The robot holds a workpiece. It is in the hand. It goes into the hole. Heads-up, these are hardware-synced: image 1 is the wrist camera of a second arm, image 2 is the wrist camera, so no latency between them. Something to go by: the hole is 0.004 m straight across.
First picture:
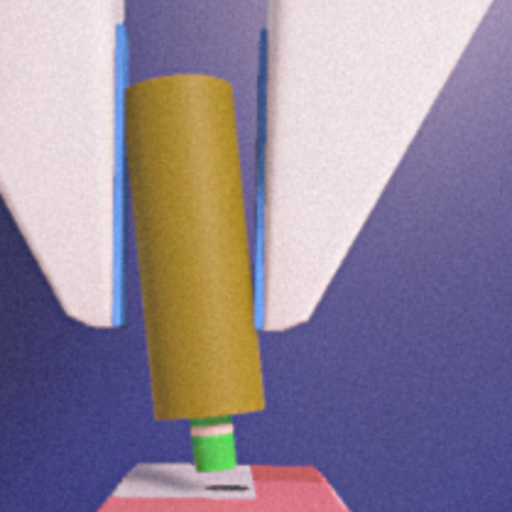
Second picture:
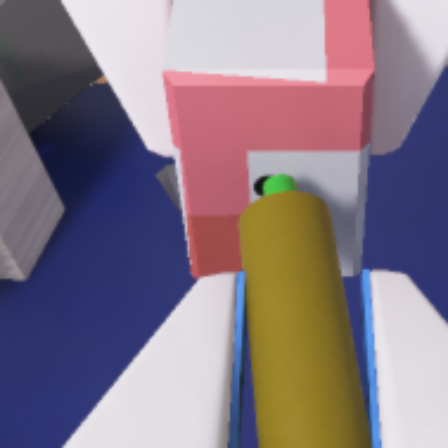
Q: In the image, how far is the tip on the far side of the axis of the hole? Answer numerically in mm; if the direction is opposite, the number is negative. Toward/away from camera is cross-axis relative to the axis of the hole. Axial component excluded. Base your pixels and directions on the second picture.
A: -2.6

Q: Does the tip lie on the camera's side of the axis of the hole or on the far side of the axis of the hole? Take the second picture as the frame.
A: Camera's side

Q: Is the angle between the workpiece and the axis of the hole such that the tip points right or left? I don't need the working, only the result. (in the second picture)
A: Left

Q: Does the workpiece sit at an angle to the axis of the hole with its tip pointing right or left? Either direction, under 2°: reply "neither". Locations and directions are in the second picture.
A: Left

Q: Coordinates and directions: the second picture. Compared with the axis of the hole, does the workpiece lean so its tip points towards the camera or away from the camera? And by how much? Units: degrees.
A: Towards, 1°
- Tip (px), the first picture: (215, 469)
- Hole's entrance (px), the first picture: (226, 488)
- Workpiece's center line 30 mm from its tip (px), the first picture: (178, 111)
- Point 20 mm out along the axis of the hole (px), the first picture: (230, 257)
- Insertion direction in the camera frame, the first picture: [-0.02, 1.00, 0.06]
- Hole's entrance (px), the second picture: (271, 187)
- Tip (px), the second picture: (280, 184)
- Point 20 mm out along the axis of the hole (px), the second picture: (266, 353)
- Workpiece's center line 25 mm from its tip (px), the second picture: (310, 410)
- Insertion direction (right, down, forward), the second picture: [-0.05, -0.69, 0.72]
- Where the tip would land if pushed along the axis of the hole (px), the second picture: (280, 170)
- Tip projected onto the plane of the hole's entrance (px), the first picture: (215, 492)

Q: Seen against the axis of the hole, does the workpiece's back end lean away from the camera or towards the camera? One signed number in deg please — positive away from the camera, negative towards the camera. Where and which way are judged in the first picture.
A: +1

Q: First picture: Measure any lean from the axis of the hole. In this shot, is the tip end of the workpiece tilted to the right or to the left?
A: It's tilted to the right.
